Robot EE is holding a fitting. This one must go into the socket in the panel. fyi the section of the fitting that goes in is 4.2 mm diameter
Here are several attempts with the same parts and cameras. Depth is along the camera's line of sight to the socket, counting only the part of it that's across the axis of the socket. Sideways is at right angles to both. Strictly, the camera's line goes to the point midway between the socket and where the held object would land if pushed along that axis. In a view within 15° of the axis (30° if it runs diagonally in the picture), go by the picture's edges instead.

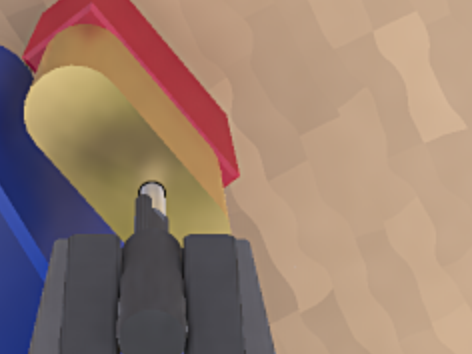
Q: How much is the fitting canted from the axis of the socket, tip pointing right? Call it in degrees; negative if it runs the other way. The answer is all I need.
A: 0.0
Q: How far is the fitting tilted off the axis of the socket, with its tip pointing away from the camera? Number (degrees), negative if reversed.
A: 0.0
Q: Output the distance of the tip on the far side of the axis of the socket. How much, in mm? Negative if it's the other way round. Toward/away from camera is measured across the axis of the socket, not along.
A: 0.0
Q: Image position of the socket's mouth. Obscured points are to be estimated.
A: (151, 193)
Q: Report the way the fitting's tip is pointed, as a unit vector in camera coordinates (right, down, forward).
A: [0.00, -0.20, 0.98]

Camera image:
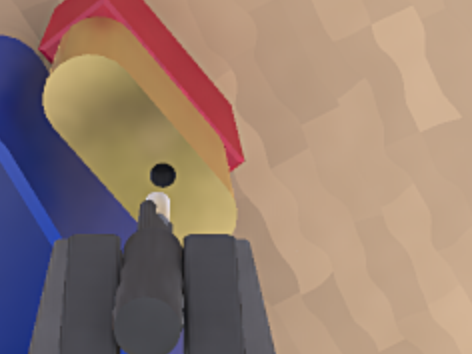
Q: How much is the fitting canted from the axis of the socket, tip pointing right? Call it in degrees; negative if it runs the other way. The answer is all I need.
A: 2.2
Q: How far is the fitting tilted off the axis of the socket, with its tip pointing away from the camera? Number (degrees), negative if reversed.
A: 4.3
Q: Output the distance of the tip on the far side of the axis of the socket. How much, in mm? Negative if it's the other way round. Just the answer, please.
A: 0.3
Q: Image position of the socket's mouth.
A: (162, 175)
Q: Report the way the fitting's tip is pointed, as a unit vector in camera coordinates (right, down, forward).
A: [0.04, -0.13, 0.99]

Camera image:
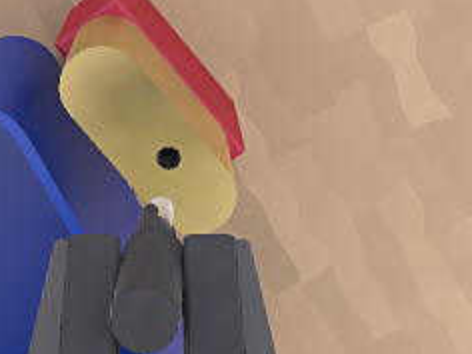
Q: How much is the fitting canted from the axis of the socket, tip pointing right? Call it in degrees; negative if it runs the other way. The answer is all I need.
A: 2.8
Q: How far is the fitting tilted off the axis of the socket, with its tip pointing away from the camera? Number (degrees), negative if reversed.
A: 5.6
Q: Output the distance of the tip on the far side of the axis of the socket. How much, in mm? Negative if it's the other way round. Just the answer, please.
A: -1.1
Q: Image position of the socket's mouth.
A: (168, 158)
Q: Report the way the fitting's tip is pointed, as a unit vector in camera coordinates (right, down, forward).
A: [0.06, -0.08, 0.99]

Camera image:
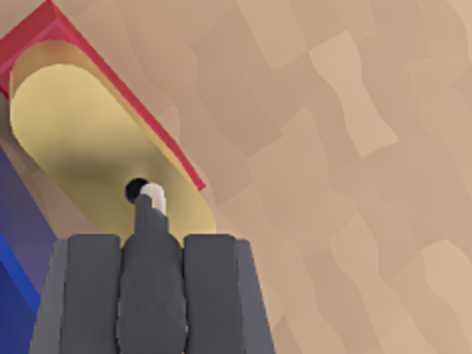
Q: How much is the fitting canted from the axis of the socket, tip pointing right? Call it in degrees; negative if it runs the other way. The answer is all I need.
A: 11.2
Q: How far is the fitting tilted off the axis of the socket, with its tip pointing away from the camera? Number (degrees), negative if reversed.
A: -2.8
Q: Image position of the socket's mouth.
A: (138, 191)
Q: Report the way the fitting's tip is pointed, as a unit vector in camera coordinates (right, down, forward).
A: [0.00, -0.20, 0.98]

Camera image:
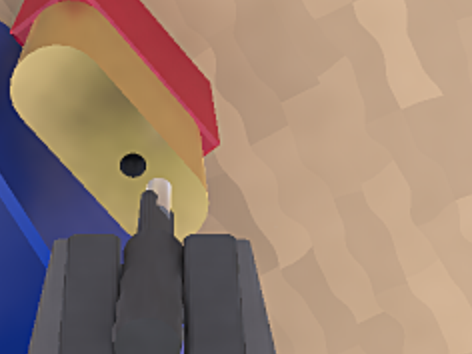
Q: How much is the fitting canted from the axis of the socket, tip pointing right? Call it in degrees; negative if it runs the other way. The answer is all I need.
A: 2.5
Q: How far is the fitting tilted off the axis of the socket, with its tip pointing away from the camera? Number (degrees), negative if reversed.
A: 0.4
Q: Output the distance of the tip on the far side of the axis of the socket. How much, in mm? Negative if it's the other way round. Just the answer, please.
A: -0.2
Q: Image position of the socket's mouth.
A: (133, 165)
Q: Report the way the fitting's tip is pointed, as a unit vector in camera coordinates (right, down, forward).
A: [0.04, -0.25, 0.97]

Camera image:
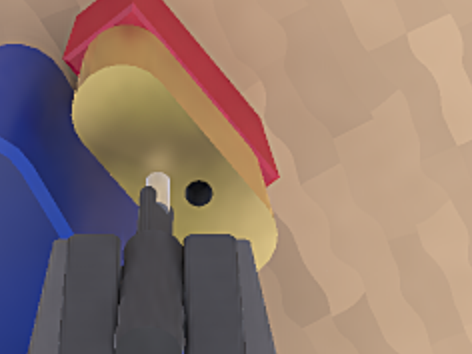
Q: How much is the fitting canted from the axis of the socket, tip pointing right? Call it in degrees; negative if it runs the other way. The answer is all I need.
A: 2.5
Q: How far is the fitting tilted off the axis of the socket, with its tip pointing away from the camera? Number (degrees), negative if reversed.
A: -6.6
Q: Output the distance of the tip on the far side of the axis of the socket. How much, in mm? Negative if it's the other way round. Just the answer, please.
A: -2.6
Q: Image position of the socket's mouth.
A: (198, 193)
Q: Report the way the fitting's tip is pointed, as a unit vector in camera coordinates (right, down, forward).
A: [0.04, -0.30, 0.95]

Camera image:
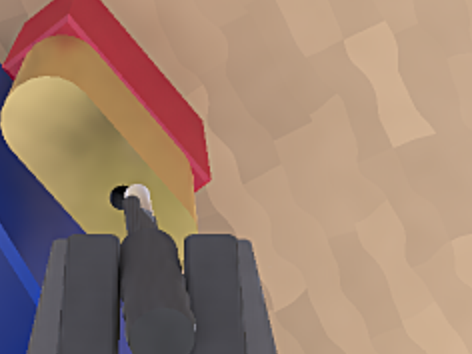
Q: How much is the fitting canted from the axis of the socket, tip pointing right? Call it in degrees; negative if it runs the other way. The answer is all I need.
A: -5.4
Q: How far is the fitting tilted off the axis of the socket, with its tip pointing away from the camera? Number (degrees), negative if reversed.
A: 0.6
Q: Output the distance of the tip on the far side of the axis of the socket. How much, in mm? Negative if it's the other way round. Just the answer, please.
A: -4.3
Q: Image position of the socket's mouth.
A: (122, 197)
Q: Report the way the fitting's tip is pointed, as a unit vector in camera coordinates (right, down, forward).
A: [-0.09, -0.19, 0.98]

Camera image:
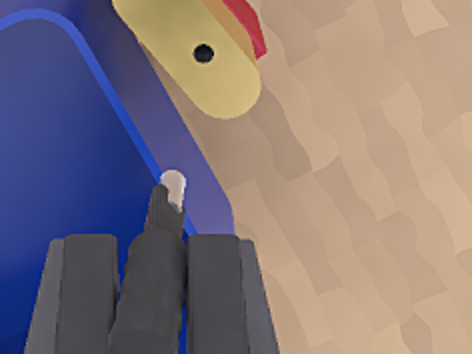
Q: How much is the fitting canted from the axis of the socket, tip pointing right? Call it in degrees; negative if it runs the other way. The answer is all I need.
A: 5.5
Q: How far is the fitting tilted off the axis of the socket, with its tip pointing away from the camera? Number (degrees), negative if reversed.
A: -4.3
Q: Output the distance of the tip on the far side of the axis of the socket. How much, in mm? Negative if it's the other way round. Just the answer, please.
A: 0.1
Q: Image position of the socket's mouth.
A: (203, 53)
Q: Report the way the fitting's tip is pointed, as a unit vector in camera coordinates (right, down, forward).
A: [0.12, -0.32, 0.94]
